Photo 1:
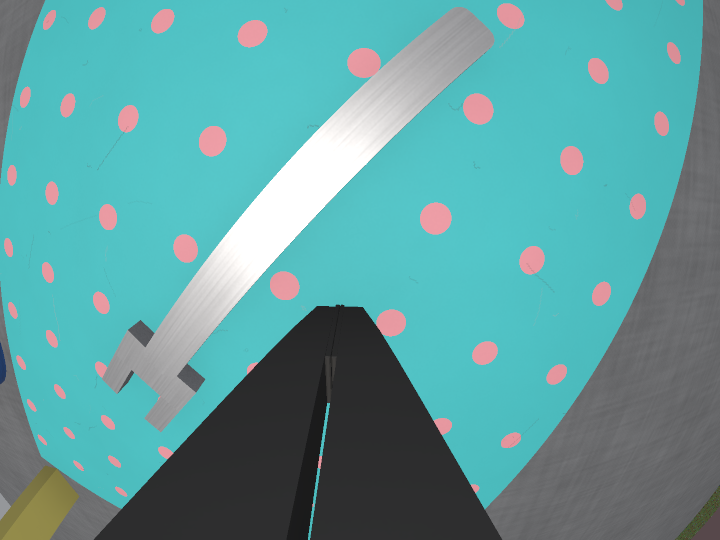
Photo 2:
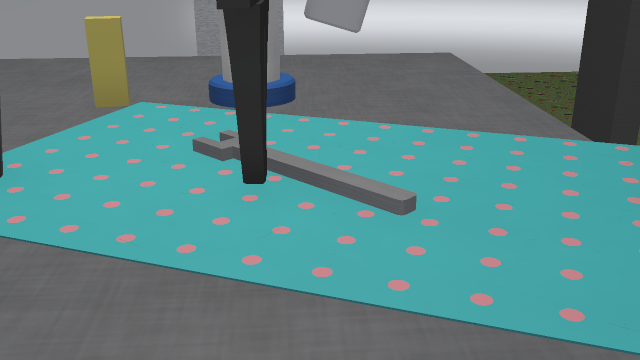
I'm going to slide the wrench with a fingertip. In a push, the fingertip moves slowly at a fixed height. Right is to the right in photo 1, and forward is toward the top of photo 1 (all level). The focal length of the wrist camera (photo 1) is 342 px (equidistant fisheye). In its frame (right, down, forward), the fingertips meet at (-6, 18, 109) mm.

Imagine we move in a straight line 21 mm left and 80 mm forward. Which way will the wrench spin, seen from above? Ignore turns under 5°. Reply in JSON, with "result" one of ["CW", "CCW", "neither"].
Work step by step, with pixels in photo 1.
The push goes from (340, 324) to (266, 69).
In photo 1, it goes mostly up.
The center of mass is at (236, 265).
The push's line passes right of the center of mass.
Pushing up, right of the center of mass, turns it counterclockwise.
Answer: {"result": "CCW"}
